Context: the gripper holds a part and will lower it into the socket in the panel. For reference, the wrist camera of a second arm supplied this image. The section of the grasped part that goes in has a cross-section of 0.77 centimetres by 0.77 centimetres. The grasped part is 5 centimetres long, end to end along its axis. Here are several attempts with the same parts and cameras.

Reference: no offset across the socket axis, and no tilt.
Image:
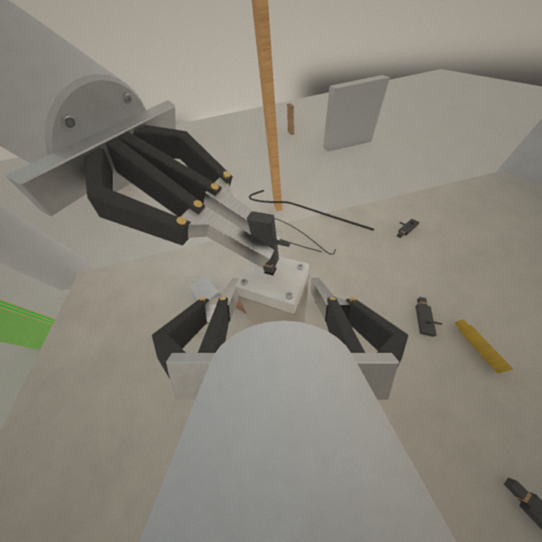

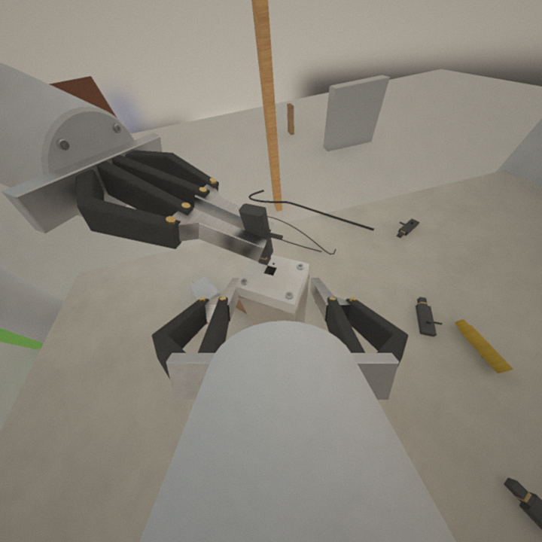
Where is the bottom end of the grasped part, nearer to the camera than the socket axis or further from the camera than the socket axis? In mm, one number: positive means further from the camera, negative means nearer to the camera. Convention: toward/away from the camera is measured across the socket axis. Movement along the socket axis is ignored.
5.9

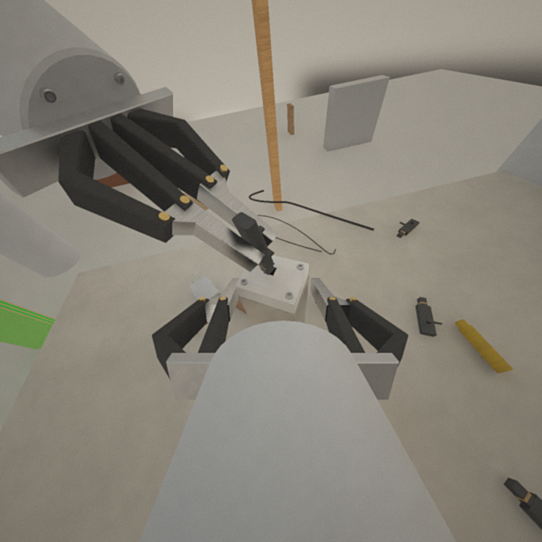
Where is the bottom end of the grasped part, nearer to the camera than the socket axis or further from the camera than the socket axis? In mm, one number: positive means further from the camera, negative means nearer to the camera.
-3.5
